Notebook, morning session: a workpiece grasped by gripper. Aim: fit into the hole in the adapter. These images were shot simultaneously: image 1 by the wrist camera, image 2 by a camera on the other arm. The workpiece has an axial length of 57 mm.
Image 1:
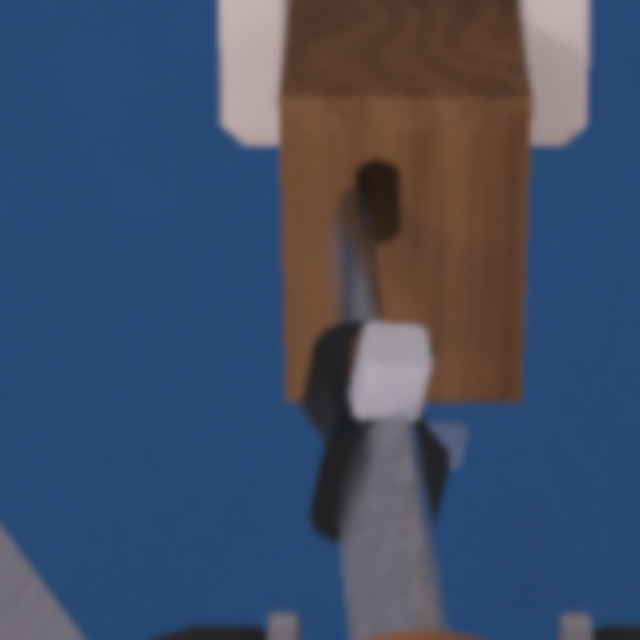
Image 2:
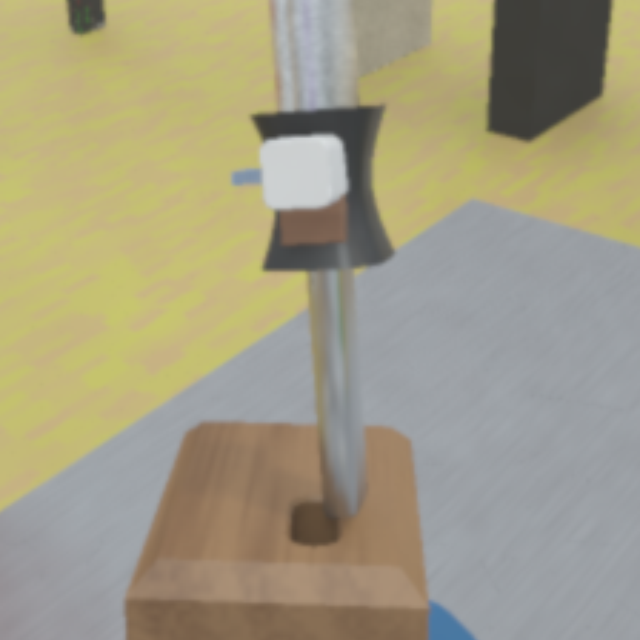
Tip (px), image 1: (349, 221)
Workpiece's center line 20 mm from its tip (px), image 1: (369, 400)
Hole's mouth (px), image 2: (315, 519)
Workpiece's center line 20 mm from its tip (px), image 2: (327, 229)
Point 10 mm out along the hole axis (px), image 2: (317, 387)
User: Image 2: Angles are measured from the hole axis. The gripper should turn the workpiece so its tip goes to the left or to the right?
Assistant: So the tip goes to the left.
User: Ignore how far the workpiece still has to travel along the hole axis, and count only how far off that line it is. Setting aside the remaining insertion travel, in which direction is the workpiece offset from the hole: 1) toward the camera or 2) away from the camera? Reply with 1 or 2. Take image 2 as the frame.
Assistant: 2
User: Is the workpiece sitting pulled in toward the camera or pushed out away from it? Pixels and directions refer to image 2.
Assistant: Pushed out away from the camera, 1 mm.
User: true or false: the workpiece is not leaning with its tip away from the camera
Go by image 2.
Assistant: true
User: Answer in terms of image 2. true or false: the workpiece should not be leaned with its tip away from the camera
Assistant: false
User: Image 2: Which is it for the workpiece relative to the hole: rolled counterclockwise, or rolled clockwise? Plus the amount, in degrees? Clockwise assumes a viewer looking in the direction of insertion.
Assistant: 9° clockwise
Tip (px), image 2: (346, 504)
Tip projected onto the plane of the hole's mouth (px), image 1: (349, 216)
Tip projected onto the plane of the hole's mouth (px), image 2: (346, 513)
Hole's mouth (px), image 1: (377, 204)
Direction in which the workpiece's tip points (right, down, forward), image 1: [-0.10, -0.49, 0.86]
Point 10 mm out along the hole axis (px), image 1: (376, 274)
